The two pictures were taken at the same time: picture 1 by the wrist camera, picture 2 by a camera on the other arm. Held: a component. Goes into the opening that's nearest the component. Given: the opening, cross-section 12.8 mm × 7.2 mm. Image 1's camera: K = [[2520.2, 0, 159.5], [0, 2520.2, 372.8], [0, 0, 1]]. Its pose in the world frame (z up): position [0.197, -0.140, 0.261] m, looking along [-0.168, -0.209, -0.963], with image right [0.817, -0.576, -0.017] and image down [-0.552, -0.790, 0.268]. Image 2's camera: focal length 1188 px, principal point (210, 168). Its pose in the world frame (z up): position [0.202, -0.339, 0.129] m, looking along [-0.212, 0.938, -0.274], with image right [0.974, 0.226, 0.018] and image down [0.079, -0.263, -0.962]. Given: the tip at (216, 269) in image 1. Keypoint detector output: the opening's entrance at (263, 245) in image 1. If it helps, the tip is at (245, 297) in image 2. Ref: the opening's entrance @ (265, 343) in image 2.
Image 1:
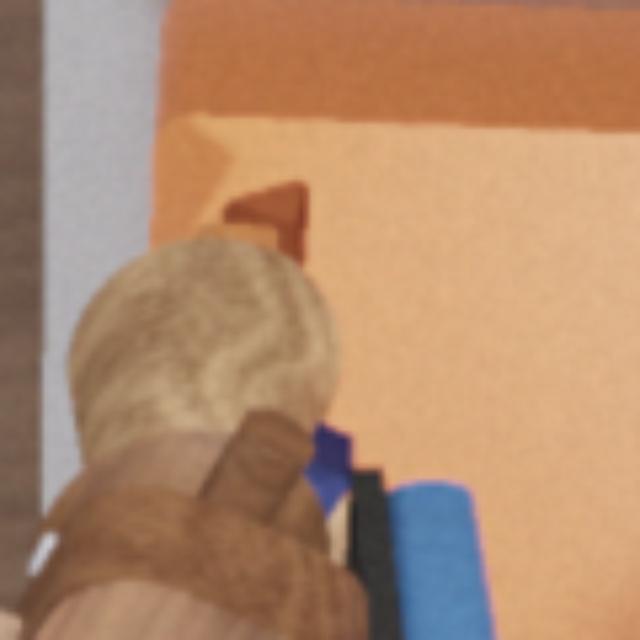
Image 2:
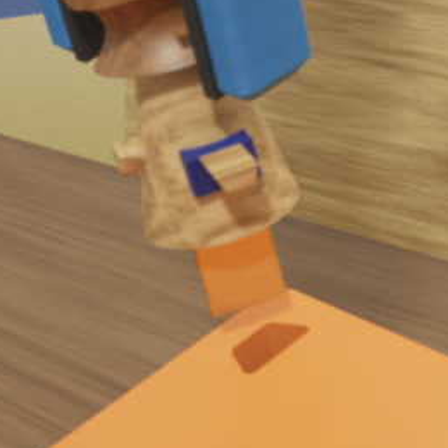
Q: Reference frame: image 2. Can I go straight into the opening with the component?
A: Not yet. Swing the component's back end 3.5° toward the viewer, pivoting on its tip. Twist it 24.0° anticlockwise, as seen from its back end. Shift the component 0.0011 m to the right and 0.0040 m toward the viewer. Then push it straight in.
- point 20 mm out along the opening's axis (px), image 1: (264, 381)
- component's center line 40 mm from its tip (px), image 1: (179, 564)
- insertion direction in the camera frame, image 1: [0.03, -0.56, 0.83]
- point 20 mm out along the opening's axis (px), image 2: (235, 230)
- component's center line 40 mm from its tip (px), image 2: (176, 46)
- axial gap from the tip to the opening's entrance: 0.0061 m
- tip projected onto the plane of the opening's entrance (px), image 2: (253, 330)
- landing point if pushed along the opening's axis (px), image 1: (216, 230)
